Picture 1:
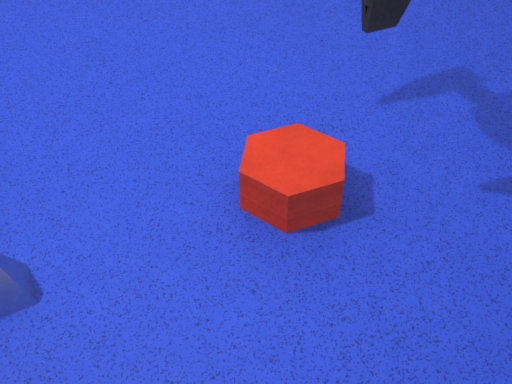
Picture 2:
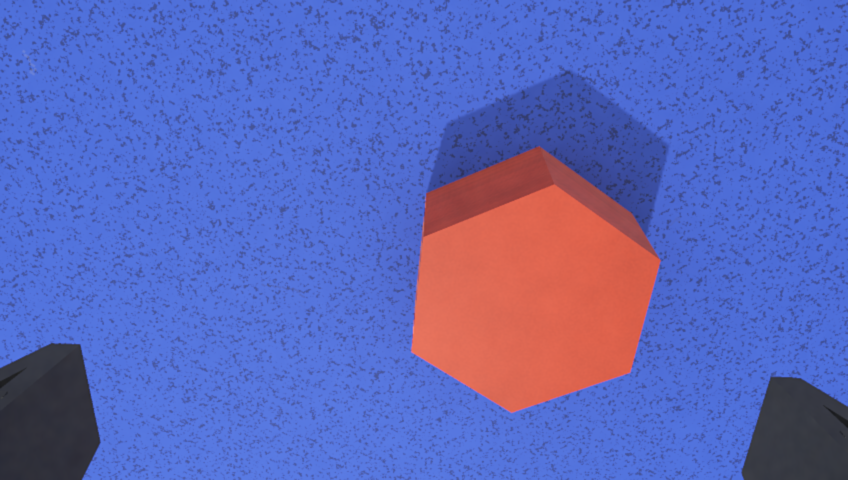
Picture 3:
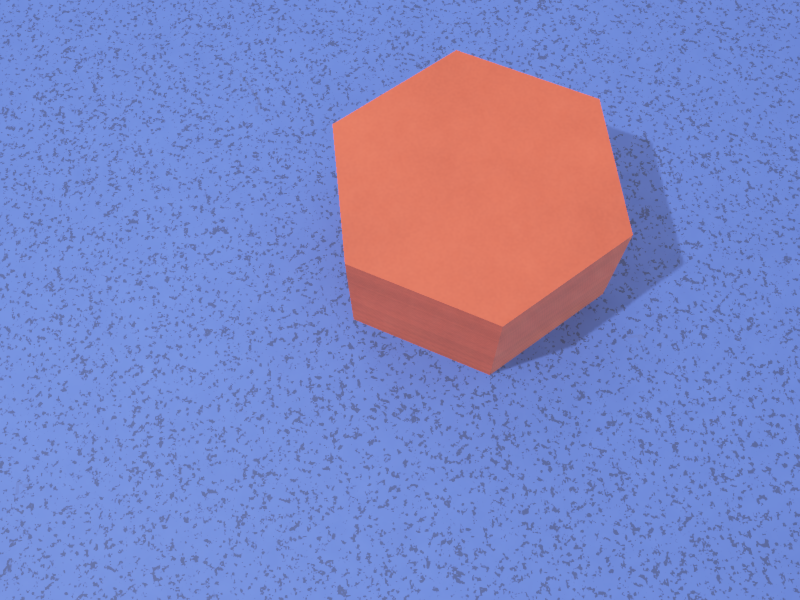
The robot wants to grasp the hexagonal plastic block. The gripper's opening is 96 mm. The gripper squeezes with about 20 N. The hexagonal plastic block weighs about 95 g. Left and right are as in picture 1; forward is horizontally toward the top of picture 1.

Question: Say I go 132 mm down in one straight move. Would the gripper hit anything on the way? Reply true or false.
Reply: true
